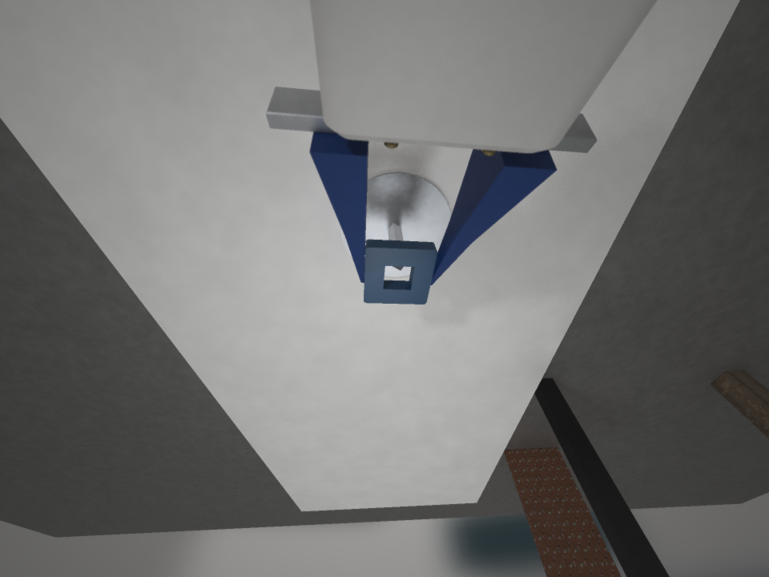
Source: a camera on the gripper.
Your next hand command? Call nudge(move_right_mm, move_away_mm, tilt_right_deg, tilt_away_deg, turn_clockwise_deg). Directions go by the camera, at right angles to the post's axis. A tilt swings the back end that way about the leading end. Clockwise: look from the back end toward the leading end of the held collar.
nudge(2.1, 0.7, -1, -1, 29)

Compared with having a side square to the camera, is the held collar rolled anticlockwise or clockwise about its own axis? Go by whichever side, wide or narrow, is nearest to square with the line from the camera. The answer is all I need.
Clockwise

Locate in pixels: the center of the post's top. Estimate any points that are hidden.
[399, 264]

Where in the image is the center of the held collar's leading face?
[397, 269]

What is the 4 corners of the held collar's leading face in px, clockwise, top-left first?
[365, 238], [435, 241], [423, 295], [363, 293]

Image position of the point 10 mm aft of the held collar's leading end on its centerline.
[398, 277]

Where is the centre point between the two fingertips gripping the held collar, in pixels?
[396, 280]

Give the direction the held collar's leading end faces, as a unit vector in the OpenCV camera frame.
[-0.05, -0.62, 0.78]

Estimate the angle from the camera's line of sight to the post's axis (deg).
33

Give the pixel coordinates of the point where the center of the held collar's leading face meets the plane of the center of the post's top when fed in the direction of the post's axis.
[396, 263]

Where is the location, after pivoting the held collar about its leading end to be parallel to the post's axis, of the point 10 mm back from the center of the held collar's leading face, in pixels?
[398, 276]

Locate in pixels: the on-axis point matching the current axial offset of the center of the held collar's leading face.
[399, 269]
